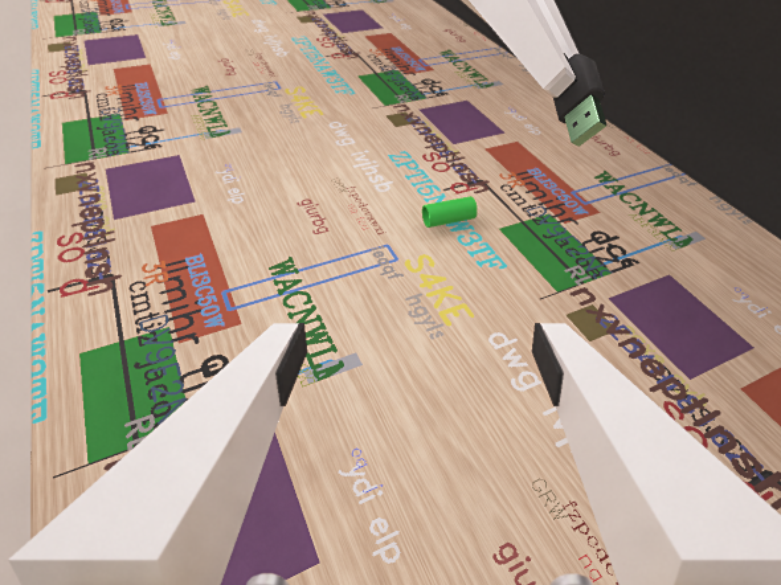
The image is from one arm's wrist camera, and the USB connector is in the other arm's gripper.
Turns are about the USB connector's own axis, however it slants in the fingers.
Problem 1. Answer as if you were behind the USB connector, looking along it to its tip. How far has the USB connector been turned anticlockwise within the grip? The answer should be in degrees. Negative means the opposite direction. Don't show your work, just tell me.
-7
